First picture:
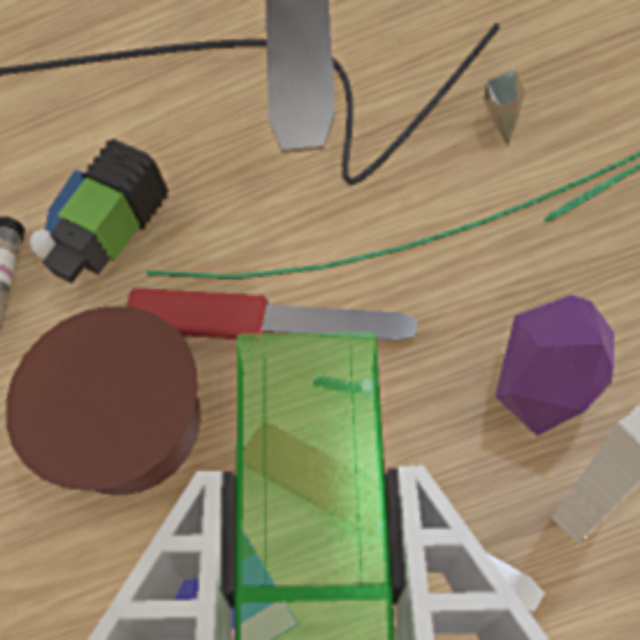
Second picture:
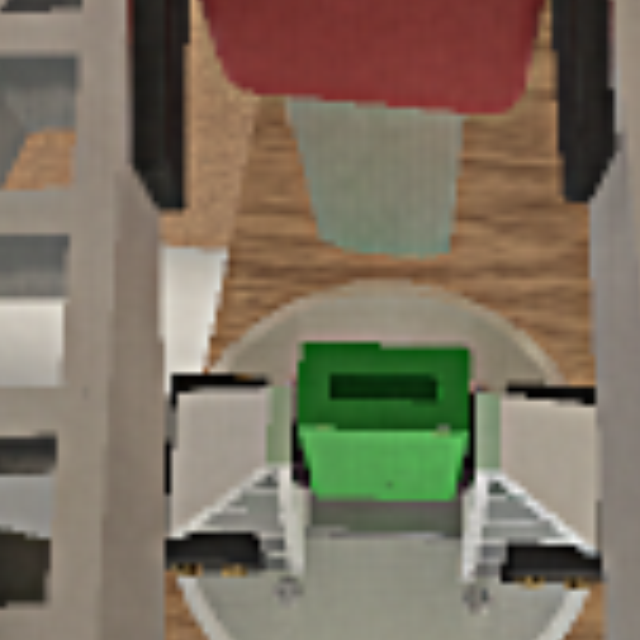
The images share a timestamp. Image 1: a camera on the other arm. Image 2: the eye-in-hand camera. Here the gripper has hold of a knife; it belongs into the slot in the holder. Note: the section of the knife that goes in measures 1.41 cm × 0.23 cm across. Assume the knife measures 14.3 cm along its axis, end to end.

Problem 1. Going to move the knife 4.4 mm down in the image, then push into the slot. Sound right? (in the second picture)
No. Swing the knife's tail end 5° up in the image, pivoting on its tip. Roll it 4° counterclockwise, as seen from its tail end. Then make that move, and push it straight in.
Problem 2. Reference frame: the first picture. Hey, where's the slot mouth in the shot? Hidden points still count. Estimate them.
(307, 353)
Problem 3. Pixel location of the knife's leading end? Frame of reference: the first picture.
(302, 149)
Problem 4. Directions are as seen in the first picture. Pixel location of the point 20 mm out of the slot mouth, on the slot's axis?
(305, 262)
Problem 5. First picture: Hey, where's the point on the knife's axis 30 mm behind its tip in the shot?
(298, 34)
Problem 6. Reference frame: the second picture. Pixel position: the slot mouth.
(384, 386)
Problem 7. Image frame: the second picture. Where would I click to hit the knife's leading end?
(386, 249)
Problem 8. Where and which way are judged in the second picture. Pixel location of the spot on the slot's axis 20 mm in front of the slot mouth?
(384, 354)
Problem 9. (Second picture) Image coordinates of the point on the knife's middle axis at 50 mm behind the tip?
(379, 135)
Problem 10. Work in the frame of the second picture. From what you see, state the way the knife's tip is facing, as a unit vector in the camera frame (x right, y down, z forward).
[0.03, 0.31, 0.95]
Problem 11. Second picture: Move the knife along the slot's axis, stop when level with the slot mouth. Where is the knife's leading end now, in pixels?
(386, 355)
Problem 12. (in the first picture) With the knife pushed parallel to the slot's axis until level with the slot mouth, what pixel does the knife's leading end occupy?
(308, 367)
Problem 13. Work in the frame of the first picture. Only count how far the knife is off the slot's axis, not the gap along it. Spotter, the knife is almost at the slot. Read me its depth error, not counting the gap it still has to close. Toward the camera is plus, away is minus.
-4.4 mm
